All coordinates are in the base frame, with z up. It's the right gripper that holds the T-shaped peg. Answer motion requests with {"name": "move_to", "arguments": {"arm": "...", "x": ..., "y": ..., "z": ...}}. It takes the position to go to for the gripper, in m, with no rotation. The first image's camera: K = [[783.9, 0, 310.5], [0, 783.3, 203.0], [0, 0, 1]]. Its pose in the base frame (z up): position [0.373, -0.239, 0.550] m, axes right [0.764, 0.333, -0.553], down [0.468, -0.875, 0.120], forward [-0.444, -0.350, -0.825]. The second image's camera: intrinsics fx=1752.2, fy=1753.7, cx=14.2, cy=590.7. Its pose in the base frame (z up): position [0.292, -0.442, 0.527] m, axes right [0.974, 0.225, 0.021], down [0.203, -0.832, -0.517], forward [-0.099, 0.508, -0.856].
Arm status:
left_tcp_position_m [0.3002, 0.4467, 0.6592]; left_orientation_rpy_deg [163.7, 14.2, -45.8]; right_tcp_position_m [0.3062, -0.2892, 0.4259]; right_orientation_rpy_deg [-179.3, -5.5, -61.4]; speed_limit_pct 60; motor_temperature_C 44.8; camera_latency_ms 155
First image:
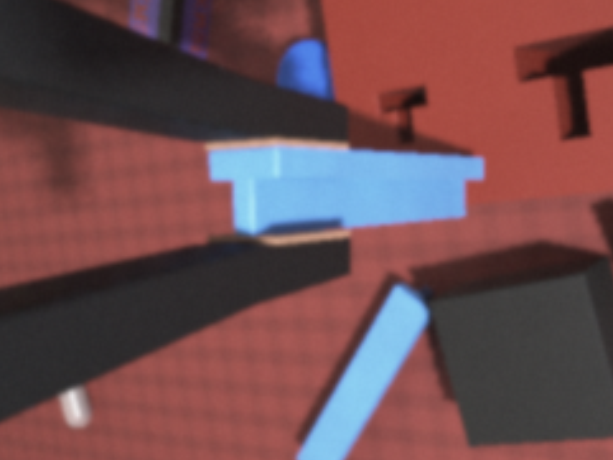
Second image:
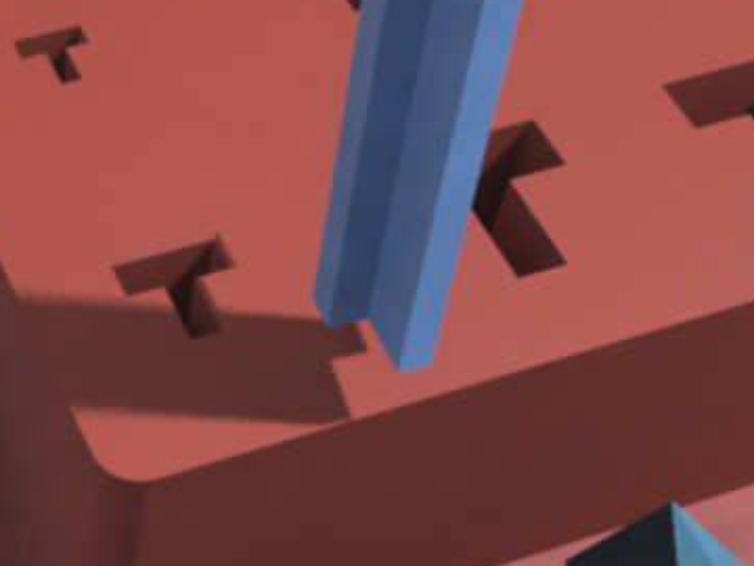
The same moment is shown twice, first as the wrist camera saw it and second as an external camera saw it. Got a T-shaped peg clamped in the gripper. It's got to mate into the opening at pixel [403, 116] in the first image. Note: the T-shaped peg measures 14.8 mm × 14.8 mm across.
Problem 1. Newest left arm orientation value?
[163.7, 14.2, -45.8]
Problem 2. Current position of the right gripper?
[0.3062, -0.2892, 0.4259]
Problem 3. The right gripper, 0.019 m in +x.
{"name": "move_to", "arguments": {"arm": "right", "x": 0.3252, "y": -0.2892, "z": 0.4259}}
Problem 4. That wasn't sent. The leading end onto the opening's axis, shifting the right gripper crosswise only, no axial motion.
{"name": "move_to", "arguments": {"arm": "right", "x": 0.2801, "y": -0.2811, "z": 0.4259}}
